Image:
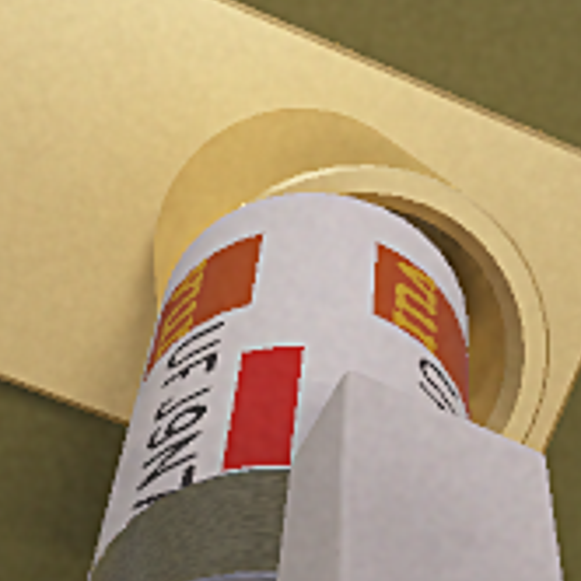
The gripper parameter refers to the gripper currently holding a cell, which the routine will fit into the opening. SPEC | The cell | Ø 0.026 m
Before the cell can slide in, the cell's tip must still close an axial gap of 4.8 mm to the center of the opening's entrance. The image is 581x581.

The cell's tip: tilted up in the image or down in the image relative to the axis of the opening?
Up
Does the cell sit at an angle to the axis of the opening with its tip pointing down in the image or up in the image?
Up
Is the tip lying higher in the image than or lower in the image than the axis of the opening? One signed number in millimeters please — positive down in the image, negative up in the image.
-4.0
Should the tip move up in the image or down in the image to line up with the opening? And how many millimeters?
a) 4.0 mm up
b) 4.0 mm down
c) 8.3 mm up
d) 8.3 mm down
b
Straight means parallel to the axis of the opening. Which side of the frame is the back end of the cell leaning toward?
Left
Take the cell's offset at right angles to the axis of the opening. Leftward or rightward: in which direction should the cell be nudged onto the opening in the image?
Rightward
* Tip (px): (314, 326)
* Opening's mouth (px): (360, 358)
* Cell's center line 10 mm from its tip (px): (307, 390)
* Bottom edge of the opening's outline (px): (361, 507)
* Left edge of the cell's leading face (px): (161, 320)
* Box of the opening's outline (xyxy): [207, 208, 509, 507]
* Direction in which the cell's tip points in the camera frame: [-0.02, -0.42, 0.91]
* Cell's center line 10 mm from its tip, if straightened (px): (327, 351)
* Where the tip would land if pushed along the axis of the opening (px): (309, 316)
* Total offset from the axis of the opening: 6.0 mm
